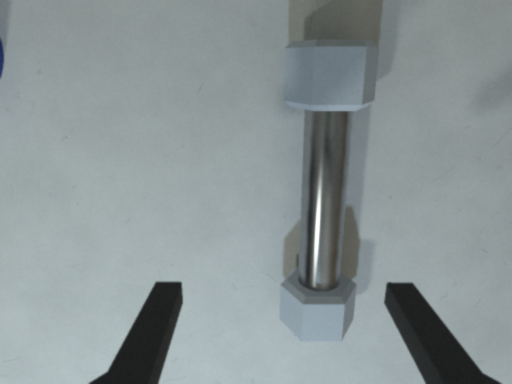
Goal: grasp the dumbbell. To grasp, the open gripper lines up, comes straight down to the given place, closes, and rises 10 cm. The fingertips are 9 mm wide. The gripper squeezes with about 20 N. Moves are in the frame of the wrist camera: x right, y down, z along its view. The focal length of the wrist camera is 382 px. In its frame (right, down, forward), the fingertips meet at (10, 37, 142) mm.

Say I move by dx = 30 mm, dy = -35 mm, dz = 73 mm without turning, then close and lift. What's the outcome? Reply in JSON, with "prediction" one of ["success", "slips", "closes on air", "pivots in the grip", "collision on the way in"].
{"prediction": "success"}
